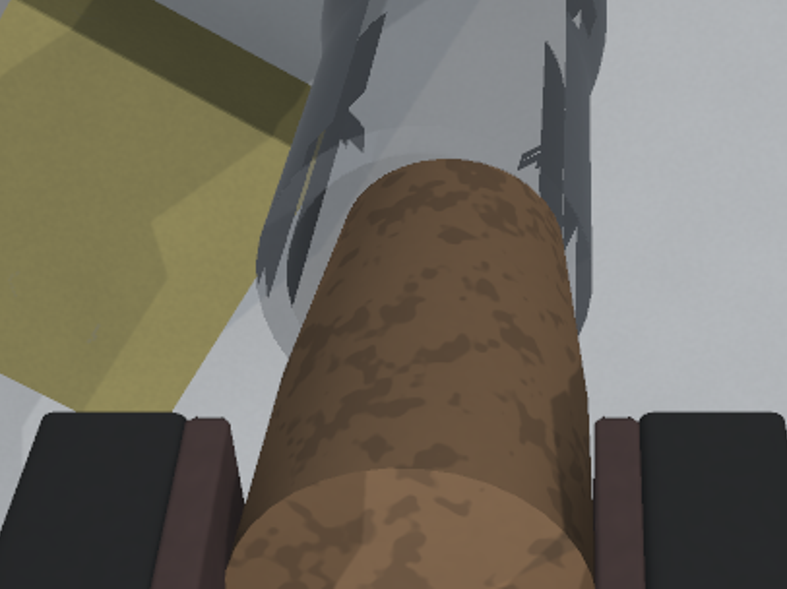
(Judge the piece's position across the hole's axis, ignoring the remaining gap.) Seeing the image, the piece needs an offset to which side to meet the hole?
The left
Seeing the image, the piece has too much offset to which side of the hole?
The right
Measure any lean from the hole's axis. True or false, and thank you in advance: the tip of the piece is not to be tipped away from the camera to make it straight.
False
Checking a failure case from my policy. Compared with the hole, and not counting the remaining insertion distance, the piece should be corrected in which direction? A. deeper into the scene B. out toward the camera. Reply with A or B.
A
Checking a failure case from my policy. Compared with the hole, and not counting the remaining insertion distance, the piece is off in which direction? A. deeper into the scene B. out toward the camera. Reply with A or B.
B
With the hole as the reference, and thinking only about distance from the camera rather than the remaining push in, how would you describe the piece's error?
Closer to the camera than the target
